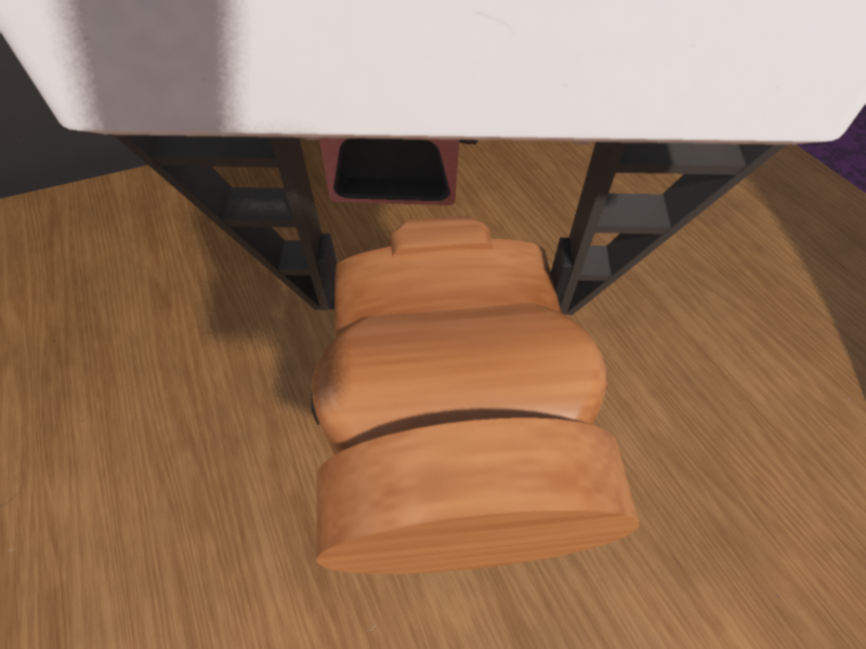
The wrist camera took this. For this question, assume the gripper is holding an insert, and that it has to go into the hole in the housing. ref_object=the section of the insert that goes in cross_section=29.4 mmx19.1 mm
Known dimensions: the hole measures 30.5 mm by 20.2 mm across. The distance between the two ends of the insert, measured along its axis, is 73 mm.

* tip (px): [437, 238]
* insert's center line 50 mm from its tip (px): [463, 428]
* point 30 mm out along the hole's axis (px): [382, 259]
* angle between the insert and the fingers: 89.8 degrees
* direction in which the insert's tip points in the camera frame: [-0.10, -0.84, 0.53]
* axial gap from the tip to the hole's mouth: 23.5 mm
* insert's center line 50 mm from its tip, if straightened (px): [432, 430]
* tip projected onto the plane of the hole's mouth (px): [439, 170]
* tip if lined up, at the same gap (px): [384, 238]
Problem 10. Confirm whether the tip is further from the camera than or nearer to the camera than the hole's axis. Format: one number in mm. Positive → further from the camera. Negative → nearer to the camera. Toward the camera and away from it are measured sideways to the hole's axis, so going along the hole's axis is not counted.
-1.3
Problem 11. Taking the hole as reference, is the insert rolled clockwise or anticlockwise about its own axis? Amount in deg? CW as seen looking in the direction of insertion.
anticlockwise, 1.2 degrees
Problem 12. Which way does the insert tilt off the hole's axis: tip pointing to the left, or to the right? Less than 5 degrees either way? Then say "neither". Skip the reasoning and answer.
left
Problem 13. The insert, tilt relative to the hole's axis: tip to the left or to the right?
left
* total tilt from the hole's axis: 7.1 degrees
